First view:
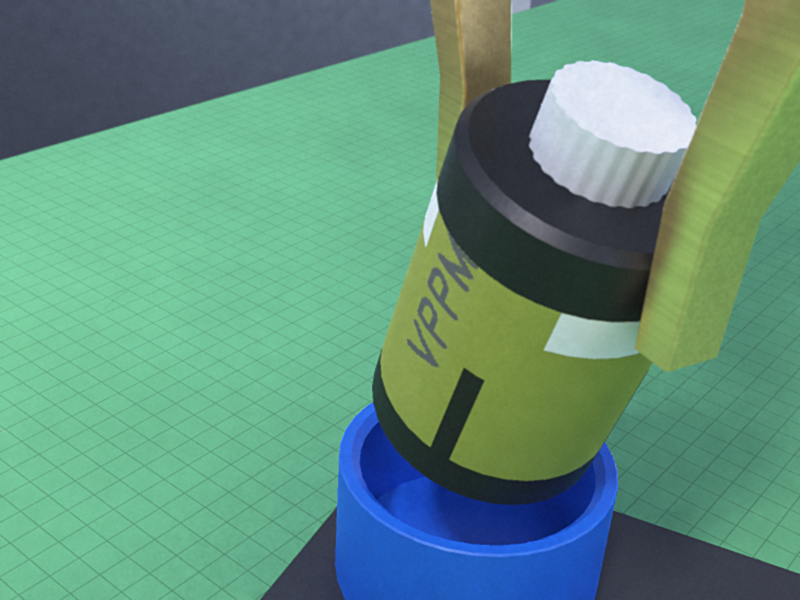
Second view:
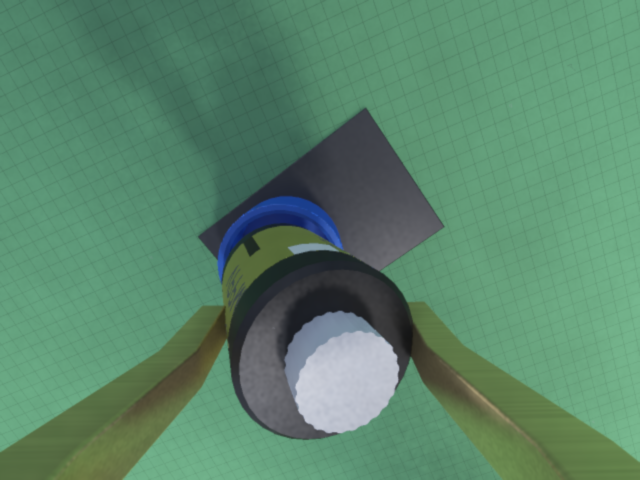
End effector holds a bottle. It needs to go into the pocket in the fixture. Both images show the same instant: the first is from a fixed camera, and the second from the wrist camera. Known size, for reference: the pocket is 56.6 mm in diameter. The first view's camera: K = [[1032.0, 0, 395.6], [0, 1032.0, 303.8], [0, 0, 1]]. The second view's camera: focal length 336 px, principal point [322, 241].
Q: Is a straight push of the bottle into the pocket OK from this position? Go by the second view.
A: No. Tilt the bottle's rear end 16.0 deg left and 8.2 deg away from the camera, pivoting on its leading end. Then push it straight in.

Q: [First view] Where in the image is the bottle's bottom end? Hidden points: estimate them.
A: [483, 410]

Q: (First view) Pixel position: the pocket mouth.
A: [478, 456]

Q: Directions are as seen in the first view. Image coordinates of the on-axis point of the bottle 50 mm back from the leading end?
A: [555, 254]

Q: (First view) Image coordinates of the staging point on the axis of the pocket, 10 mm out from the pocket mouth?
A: [482, 422]

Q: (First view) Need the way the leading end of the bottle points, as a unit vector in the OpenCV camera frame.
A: [-0.23, 0.69, 0.69]

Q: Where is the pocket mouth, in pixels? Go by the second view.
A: [281, 267]

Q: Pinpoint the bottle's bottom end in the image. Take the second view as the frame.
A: [279, 278]

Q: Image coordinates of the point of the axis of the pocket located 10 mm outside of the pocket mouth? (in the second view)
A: [279, 274]

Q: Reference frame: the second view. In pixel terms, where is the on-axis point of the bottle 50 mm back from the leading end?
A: [308, 321]

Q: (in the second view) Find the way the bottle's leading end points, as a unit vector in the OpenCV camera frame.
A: [-0.31, -0.19, 0.93]

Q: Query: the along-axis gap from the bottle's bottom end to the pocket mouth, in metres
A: 0.0140 m

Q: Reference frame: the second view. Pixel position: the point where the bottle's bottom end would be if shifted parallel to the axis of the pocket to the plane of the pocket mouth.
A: [283, 268]

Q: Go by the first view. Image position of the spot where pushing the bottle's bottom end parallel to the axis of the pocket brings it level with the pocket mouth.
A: [477, 458]

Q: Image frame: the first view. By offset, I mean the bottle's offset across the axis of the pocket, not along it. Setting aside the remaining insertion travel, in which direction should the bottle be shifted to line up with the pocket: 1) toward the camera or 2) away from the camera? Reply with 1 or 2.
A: 2
